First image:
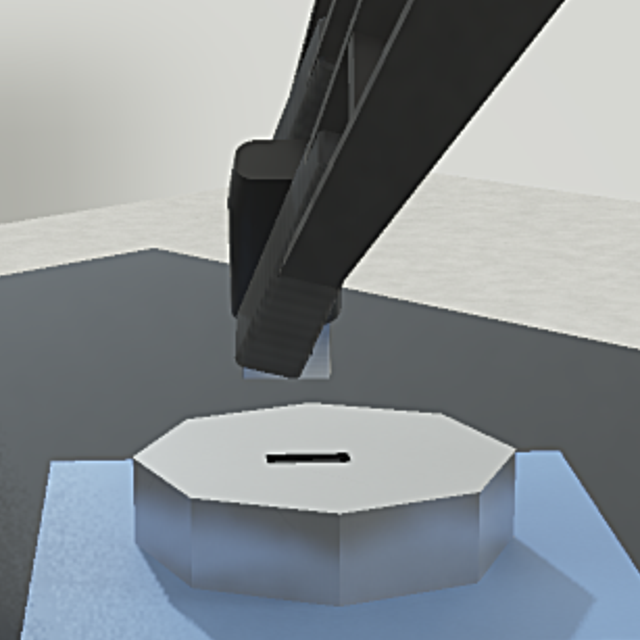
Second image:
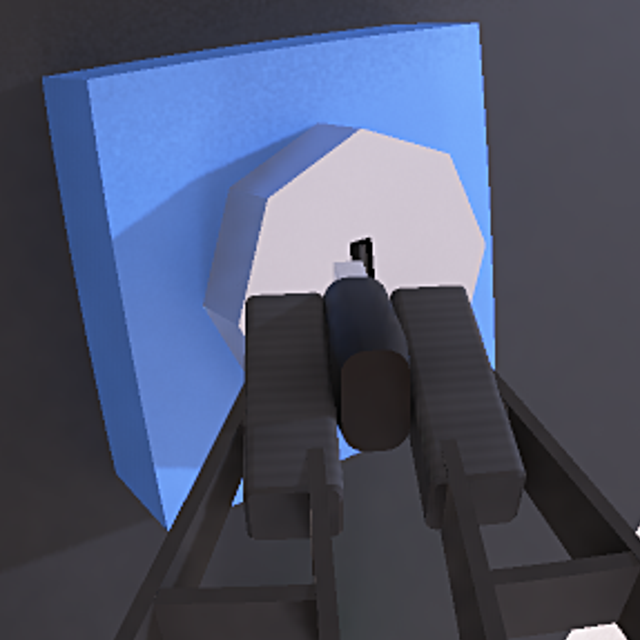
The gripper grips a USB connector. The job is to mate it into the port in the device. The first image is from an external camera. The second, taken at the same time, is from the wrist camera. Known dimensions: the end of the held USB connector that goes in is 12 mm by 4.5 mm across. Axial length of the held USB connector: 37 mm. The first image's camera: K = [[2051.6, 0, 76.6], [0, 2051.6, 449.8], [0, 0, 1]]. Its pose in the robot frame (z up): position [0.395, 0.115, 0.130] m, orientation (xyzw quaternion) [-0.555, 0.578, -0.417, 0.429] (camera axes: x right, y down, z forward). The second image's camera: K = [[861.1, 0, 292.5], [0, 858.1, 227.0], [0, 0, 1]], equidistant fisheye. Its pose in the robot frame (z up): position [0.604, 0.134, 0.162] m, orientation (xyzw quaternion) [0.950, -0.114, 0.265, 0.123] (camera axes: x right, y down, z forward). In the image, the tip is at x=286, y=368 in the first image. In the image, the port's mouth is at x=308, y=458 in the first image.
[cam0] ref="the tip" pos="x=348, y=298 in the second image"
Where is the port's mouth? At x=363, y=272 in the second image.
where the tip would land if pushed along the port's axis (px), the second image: x=287, y=273
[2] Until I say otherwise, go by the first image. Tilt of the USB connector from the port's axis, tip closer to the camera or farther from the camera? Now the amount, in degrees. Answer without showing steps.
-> 31° farther
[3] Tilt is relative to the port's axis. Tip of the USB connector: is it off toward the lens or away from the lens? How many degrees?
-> Away from the lens, 31°
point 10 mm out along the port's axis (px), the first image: x=308, y=393
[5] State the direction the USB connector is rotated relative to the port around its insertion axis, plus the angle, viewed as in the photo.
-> clockwise, 4°
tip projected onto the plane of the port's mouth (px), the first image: x=286, y=491
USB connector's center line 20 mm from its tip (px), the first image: x=285, y=261
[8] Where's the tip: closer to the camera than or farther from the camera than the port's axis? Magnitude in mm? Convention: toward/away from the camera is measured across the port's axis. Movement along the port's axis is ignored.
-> 16.0 mm closer
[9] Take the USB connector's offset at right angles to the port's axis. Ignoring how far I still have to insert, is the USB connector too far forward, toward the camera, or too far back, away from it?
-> It's too far forward.
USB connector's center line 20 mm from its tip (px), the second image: x=361, y=346
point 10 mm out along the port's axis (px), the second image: x=397, y=284
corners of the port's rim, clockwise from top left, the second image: x=349, y=243, x=371, y=236, x=376, y=300, x=355, y=307
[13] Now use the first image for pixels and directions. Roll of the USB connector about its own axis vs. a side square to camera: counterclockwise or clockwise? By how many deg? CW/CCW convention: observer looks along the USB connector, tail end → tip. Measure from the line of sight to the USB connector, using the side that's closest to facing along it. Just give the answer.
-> 1° clockwise
